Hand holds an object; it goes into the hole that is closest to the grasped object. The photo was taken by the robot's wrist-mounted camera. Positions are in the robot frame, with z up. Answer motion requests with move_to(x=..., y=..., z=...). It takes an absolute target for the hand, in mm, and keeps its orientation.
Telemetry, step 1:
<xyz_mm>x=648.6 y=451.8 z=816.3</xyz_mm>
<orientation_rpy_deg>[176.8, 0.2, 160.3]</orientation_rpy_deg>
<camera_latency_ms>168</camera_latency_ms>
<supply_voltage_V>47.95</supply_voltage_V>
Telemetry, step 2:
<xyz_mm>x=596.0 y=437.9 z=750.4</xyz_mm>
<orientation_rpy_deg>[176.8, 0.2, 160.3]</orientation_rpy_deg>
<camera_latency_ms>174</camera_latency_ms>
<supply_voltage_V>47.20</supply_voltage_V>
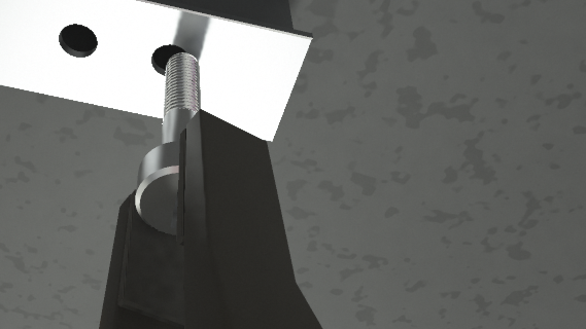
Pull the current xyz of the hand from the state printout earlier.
x=596.0 y=437.9 z=750.4

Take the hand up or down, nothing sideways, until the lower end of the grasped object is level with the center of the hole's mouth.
move_to(x=596.0, y=437.9, z=748.9)

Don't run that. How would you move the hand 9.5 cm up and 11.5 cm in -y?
move_to(x=596.0, y=322.9, z=845.4)
